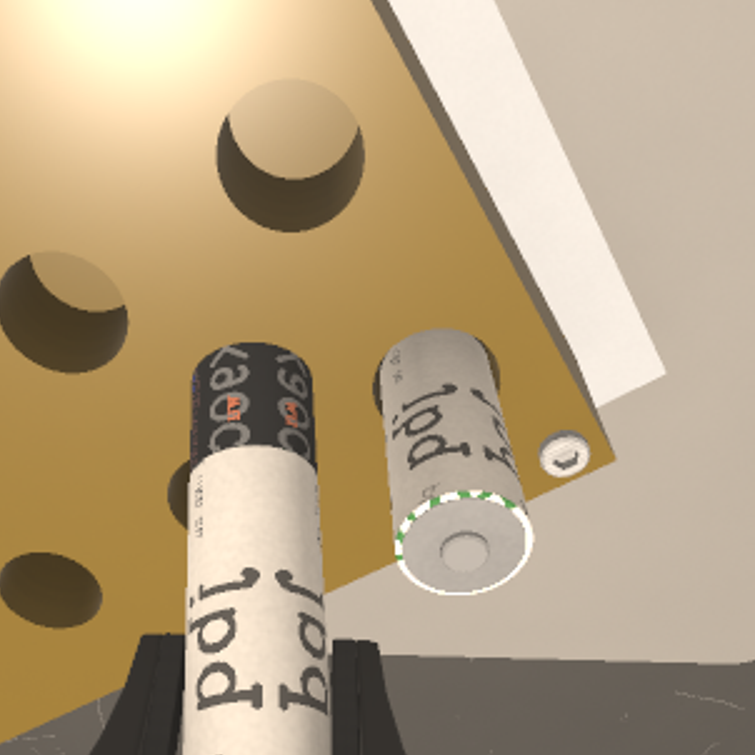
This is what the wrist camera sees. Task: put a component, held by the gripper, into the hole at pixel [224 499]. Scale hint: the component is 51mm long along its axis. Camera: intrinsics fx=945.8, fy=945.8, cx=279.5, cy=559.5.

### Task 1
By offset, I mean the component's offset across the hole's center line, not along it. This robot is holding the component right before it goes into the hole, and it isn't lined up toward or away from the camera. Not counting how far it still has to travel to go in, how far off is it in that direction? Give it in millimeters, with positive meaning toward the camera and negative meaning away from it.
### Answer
+25.5 mm
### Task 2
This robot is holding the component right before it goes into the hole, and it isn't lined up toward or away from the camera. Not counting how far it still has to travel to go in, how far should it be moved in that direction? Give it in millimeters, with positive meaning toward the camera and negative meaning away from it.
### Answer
-25.5 mm
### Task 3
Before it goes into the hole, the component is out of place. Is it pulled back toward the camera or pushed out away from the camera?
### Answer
Pulled back
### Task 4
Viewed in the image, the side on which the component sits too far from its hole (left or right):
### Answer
Right
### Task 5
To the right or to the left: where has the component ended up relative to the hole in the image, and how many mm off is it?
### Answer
To the right, 1.7 mm
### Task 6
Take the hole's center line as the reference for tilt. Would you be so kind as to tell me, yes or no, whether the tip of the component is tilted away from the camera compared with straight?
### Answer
No
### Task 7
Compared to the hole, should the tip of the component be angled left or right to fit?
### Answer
Right.
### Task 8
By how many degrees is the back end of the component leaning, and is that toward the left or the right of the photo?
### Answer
6°, toward the right.
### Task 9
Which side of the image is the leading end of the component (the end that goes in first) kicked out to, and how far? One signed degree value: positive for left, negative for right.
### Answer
6°
